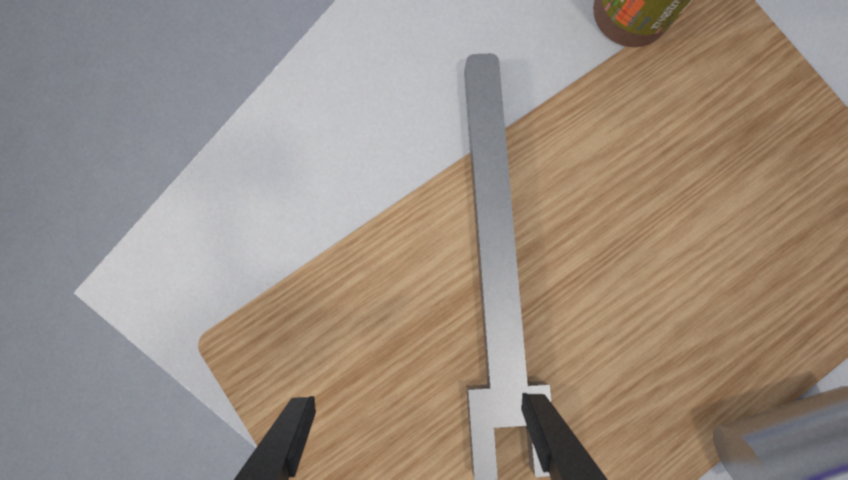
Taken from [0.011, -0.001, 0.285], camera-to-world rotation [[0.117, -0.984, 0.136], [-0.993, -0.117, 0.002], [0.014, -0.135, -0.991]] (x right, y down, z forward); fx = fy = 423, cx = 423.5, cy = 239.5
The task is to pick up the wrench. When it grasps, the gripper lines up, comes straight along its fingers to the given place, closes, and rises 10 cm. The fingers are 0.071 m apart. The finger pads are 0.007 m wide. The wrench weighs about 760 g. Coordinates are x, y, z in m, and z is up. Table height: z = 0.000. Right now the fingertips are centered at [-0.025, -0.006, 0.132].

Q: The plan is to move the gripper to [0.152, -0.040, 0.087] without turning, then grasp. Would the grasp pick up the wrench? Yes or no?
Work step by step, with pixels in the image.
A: Open fingertips: [457, 29] and [596, 28]
Their height above the table: 0.087 m
Way in: clear.
Between the pads: nothing. They close 0.079 m short of it.
Answer: No

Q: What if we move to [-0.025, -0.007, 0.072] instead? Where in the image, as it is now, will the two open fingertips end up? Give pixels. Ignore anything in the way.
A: [347, 373] and [493, 371]

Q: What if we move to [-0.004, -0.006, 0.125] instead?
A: [329, 339] and [521, 337]

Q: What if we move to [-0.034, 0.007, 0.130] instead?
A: [278, 425] and [482, 422]

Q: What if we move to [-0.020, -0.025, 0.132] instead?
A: [373, 397] and [577, 394]
